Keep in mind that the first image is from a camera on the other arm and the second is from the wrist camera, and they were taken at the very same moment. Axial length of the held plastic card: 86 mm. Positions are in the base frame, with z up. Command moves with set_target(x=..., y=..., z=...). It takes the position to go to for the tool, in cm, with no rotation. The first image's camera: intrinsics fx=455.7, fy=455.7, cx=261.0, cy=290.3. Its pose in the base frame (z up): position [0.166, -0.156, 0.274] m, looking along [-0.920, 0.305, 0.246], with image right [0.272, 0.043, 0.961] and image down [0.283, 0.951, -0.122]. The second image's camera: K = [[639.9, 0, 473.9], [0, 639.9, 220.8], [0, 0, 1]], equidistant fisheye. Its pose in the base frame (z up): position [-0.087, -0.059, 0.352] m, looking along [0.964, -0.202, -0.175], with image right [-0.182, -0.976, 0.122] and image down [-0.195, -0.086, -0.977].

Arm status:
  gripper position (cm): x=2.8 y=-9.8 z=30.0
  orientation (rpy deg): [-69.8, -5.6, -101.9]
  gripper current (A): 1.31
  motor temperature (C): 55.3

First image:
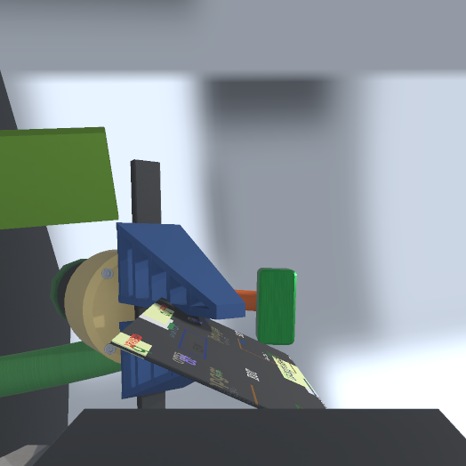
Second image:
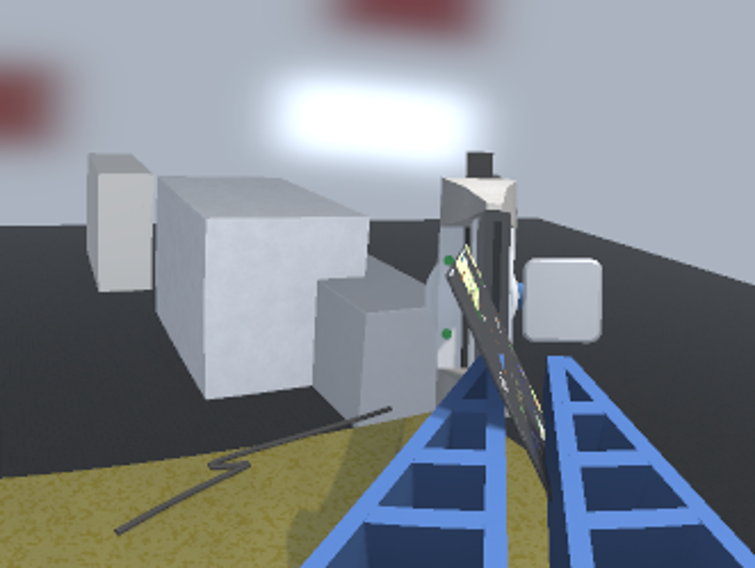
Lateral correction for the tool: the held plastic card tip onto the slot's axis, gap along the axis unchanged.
set_target(x=2.9, y=-9.7, z=30.5)

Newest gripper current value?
1.31 A
